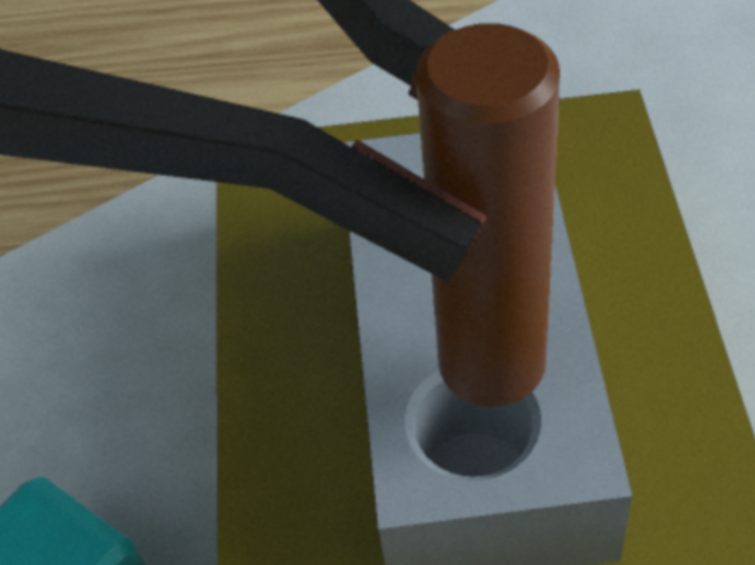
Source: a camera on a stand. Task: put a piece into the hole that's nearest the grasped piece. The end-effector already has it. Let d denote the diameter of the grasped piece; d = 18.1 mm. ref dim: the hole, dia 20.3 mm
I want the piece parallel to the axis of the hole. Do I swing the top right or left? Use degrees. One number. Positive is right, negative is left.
0
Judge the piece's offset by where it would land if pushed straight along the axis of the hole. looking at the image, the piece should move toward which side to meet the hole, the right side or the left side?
the left side
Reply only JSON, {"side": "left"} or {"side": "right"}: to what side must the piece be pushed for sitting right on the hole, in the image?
{"side": "left"}
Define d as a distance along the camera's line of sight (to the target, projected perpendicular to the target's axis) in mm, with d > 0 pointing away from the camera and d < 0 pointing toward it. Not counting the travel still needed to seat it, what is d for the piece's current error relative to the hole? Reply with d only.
5.2
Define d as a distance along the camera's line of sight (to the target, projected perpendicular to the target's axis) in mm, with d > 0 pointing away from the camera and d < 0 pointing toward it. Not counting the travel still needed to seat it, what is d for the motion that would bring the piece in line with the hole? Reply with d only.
-5.2
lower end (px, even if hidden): [492, 365]
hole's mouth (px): [472, 419]
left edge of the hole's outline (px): [413, 420]
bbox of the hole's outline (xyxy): [413, 369, 532, 472]
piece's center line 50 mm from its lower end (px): [489, 163]
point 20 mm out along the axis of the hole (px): [470, 353]
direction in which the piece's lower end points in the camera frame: [0.05, 0.64, 0.77]
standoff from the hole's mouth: 8.6 mm
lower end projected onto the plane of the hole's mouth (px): [492, 392]
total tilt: 0°
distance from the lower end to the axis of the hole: 6.3 mm
